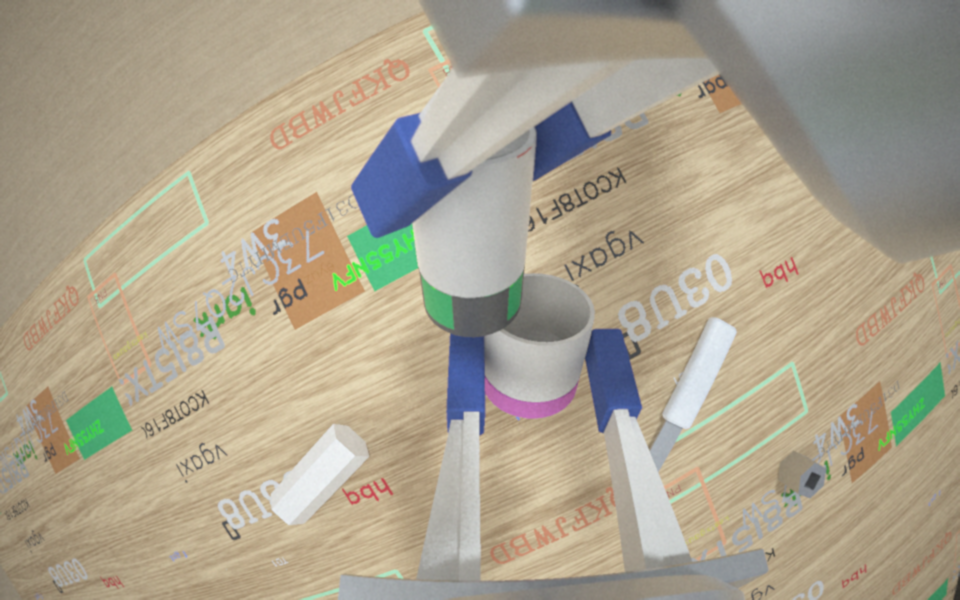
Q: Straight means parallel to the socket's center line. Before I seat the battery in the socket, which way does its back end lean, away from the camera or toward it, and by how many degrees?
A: Toward the camera, by 9.7 degrees.
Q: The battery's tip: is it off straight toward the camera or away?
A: Away, by 9.7°.
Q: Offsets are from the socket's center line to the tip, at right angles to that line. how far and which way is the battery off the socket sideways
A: 18.2 mm left
